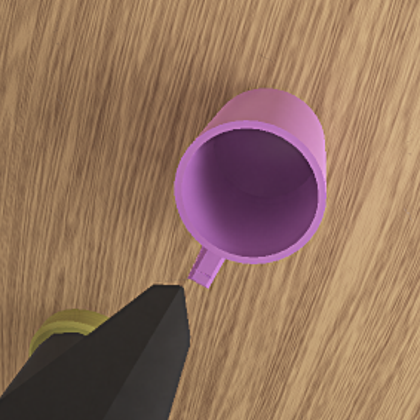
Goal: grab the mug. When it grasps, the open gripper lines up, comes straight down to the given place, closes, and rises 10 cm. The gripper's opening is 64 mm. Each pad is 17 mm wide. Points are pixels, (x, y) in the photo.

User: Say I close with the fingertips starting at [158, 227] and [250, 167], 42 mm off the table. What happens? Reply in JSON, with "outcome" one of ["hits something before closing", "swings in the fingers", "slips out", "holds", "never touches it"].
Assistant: {"outcome": "holds"}
